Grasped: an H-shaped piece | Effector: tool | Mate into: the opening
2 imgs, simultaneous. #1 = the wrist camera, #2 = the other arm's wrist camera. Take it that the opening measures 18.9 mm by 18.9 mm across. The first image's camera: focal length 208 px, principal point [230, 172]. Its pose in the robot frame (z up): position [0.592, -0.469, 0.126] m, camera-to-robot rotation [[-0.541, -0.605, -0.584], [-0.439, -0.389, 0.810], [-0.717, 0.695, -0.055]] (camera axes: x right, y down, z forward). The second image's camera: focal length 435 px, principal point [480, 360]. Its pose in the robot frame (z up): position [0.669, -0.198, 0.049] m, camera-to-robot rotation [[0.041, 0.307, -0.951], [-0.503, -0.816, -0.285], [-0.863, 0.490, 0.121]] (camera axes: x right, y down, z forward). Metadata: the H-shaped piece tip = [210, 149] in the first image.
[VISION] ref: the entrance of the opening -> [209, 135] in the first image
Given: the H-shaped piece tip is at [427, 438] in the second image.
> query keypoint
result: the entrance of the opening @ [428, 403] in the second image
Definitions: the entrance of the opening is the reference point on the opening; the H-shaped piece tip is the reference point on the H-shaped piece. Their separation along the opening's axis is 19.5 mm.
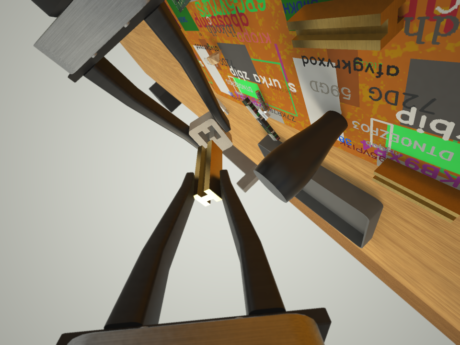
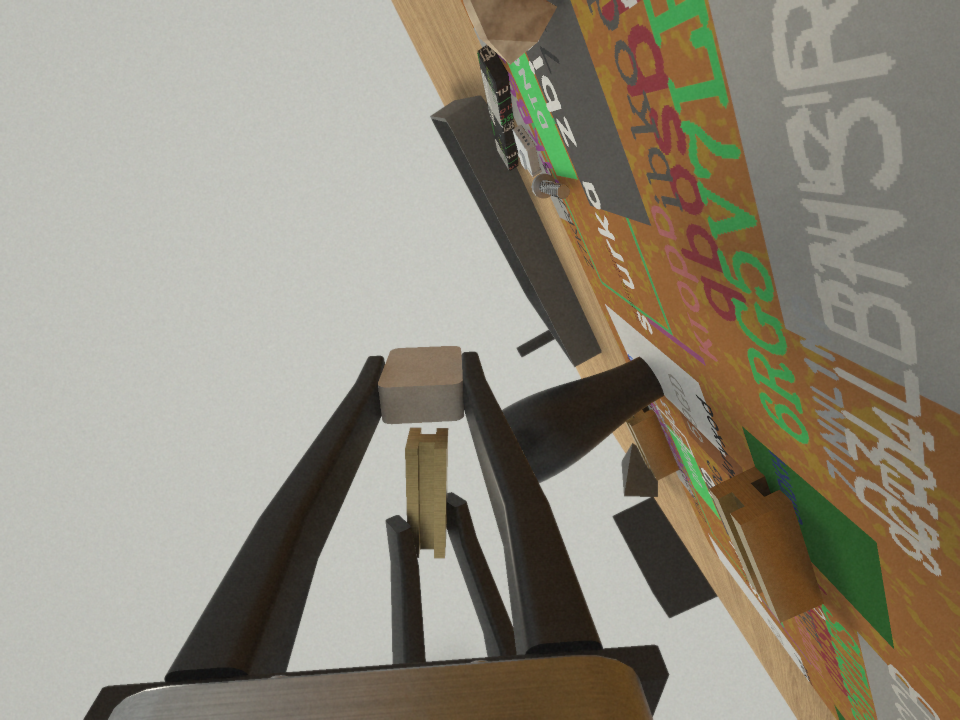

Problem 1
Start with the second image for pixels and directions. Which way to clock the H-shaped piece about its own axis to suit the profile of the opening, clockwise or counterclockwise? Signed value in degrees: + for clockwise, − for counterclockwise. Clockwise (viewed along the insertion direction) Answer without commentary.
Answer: 2
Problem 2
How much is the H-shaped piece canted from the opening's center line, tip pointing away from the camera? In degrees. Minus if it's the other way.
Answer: -1
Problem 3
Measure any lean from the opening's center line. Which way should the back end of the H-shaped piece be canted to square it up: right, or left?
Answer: It should be canted right.
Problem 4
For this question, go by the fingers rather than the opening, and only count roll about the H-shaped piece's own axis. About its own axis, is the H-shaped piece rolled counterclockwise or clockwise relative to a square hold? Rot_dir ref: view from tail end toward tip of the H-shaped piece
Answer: counterclockwise
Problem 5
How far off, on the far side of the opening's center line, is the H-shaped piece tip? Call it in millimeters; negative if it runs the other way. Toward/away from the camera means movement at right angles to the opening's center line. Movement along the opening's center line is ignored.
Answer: 3.5
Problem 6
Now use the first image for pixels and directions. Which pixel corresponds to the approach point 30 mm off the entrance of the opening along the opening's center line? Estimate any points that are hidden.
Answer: [209, 152]
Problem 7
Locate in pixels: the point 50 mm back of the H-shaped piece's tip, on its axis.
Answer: [207, 186]
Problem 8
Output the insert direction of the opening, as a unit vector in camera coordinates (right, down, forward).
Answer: [-0.08, -0.71, 0.70]
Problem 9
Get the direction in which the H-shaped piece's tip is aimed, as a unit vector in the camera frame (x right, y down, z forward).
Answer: [-0.02, -0.74, 0.67]
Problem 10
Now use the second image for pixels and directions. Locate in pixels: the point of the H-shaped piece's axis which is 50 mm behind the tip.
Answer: [427, 523]
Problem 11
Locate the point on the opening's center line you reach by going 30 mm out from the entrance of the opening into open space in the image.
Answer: [432, 461]
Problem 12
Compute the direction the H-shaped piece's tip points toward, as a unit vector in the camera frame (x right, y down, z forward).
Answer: [0.04, -0.93, -0.37]
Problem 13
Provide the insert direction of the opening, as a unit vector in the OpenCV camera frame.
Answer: [-0.02, -0.93, -0.37]
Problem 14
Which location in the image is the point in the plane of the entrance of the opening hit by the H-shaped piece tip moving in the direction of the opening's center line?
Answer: [424, 400]
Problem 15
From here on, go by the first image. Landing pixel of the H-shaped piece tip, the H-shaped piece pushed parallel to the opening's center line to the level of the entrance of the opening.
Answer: [210, 138]
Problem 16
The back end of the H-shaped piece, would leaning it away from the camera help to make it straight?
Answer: No
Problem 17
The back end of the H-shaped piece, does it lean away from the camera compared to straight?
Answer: Yes
